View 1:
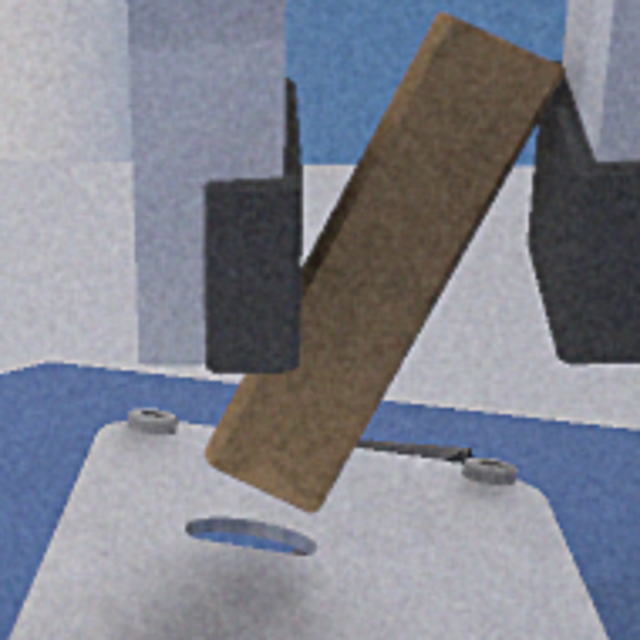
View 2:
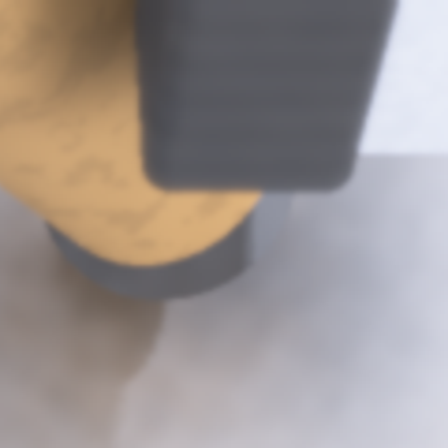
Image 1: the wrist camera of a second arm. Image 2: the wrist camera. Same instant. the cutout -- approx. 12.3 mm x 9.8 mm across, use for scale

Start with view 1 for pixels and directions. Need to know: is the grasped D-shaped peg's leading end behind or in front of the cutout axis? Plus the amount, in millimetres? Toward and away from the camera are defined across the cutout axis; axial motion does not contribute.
0.2 mm behind
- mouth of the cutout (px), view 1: [251, 537]
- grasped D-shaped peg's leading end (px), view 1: [260, 482]
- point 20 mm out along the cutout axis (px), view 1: [288, 326]
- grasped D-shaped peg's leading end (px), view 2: [161, 137]
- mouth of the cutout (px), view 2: [166, 174]
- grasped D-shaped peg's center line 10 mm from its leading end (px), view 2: [76, 61]
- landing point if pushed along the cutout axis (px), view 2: [167, 178]
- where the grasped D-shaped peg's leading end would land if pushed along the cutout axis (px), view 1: [250, 536]
